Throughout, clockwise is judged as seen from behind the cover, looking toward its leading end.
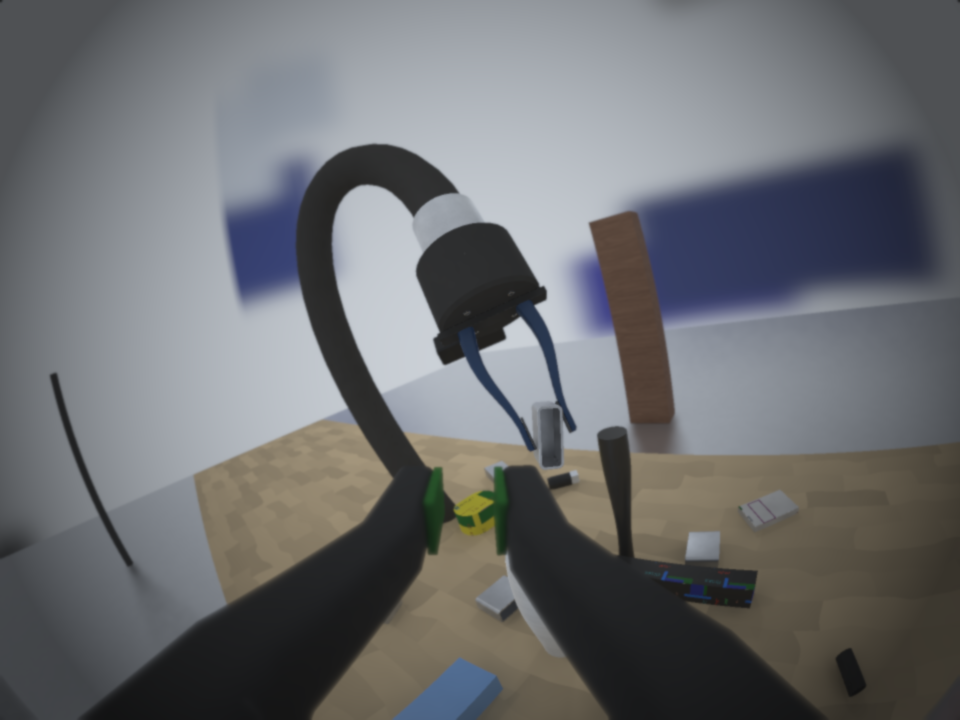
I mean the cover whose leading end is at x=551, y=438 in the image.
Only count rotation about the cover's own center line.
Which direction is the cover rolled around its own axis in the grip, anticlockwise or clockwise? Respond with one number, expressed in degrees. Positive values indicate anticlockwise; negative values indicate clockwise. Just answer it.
21
